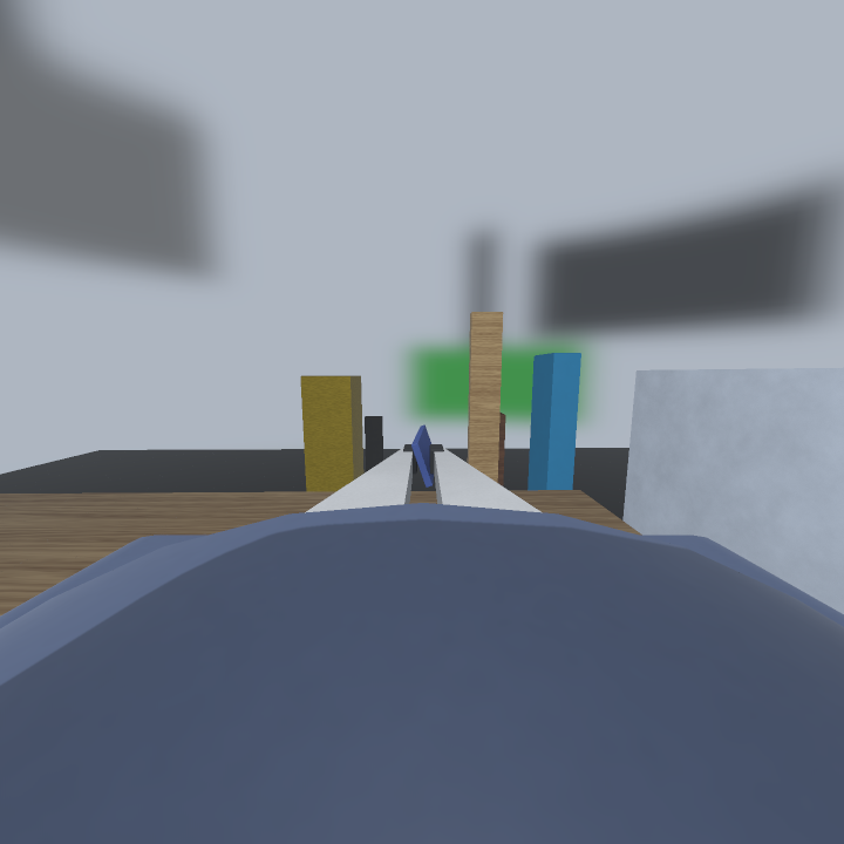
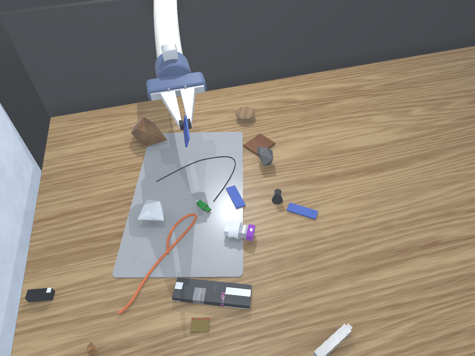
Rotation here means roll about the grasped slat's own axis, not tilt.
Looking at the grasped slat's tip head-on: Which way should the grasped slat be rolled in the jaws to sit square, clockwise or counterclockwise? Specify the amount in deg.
counterclockwise, 19.1°

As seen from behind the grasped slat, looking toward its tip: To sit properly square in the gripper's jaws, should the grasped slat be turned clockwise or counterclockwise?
clockwise

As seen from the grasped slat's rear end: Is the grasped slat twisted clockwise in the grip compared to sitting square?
no

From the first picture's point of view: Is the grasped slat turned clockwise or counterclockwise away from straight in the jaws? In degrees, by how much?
counterclockwise, 19.1°

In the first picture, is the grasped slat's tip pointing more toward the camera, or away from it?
away
